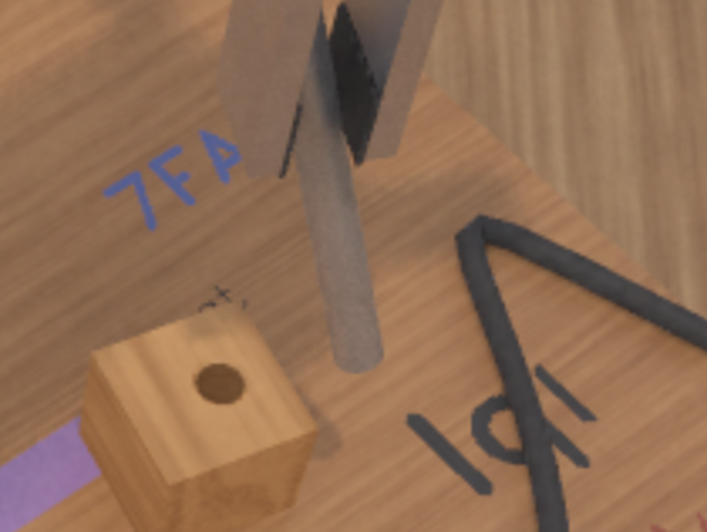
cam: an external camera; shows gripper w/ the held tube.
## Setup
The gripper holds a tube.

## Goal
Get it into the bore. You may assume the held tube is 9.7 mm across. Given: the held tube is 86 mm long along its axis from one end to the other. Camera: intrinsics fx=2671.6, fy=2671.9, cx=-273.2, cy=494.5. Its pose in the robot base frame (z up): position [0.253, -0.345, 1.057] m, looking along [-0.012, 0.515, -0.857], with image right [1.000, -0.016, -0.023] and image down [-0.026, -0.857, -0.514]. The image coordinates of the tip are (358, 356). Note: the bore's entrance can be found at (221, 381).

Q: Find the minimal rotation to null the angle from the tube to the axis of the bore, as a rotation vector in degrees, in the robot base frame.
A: [15, 16, 0]

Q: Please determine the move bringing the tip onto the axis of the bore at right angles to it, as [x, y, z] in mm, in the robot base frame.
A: [-24.8, 3.6, 0.0]

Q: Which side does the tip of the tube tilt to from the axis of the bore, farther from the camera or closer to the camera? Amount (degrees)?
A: Closer, 8.8 deg

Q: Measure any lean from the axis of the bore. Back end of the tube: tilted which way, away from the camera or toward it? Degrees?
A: Away from the camera, 8.8°

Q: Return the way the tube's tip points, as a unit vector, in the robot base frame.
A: [0.27, -0.25, -0.93]

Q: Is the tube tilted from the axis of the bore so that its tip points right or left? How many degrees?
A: Right, 19.6 deg

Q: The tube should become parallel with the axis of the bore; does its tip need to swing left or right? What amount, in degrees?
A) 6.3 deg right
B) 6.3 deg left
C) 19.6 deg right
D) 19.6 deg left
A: D

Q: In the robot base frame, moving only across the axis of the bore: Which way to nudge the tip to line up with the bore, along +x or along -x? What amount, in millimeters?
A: -x, 24.8 mm

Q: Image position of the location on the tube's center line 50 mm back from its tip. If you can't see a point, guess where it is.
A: (322, 159)

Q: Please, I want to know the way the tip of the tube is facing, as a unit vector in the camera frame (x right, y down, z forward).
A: [0.29, 0.69, 0.67]

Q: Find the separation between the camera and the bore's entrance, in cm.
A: 54.6 cm

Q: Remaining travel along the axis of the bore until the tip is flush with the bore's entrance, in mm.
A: 13.1 mm

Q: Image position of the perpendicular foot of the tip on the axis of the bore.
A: (230, 344)

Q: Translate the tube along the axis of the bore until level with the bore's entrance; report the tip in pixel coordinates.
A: (347, 392)
